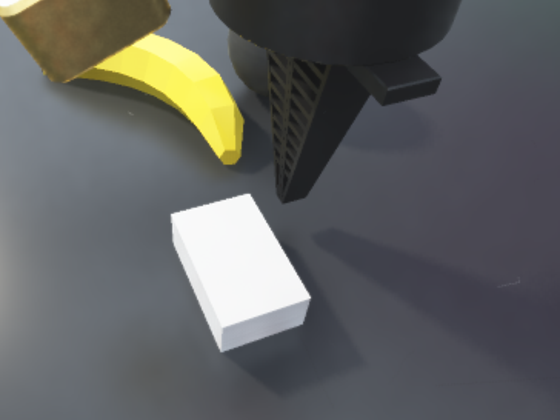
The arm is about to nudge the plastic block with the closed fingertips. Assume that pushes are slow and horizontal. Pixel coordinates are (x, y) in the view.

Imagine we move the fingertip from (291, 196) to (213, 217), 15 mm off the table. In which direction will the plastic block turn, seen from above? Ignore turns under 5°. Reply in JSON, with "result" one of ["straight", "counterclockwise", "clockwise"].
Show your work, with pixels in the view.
In the view, it goes mostly left.
The center of mass is at (235, 268). Projected to the push's height, it's at (236, 261).
The push's line passes above the center of mass.
Pushing left, above the center of mass, turns it counterclockwise.
Answer: {"result": "counterclockwise"}
